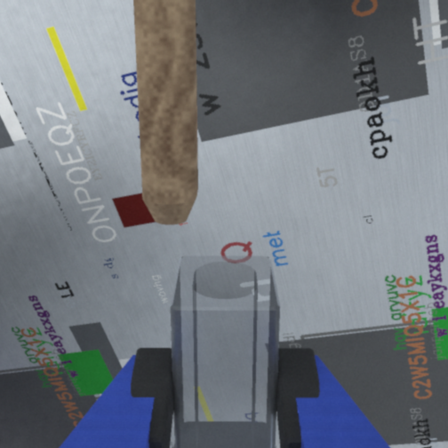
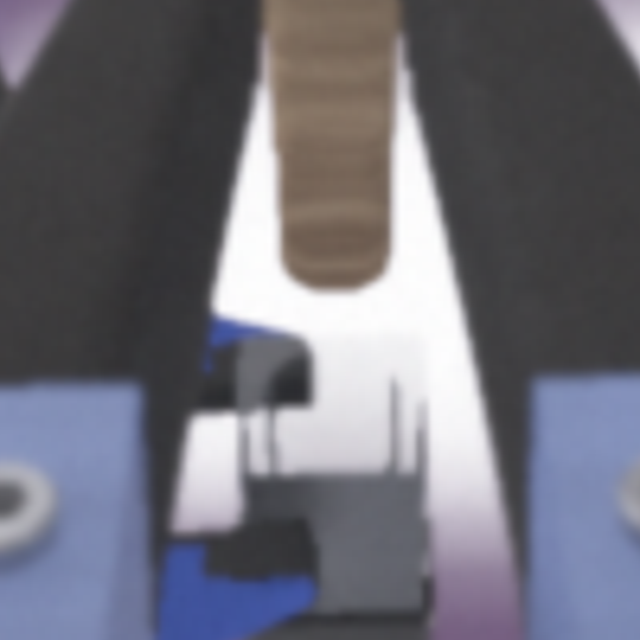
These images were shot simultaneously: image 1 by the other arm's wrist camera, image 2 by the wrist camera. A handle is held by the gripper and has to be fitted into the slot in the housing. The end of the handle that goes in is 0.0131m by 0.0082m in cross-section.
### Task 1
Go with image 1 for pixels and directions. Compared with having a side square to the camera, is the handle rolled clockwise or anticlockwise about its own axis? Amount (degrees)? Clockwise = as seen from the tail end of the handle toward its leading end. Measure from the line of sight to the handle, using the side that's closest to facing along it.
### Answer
5 degrees clockwise
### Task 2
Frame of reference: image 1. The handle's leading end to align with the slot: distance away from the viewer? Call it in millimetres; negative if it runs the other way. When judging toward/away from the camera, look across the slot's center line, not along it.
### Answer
-1.0
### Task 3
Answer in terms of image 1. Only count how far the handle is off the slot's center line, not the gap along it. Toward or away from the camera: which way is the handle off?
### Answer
Away from the camera
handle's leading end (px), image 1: (171, 216)
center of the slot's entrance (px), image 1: (225, 278)
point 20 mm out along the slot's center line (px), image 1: (225, 157)
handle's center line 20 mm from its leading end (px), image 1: (167, 86)
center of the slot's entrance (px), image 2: (332, 397)
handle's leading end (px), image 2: (335, 278)
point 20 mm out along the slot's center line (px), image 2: (330, 300)
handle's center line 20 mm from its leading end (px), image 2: (334, 172)
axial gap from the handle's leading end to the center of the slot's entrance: 10.4 mm
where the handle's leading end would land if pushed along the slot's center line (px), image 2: (336, 327)
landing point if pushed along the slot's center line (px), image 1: (173, 277)
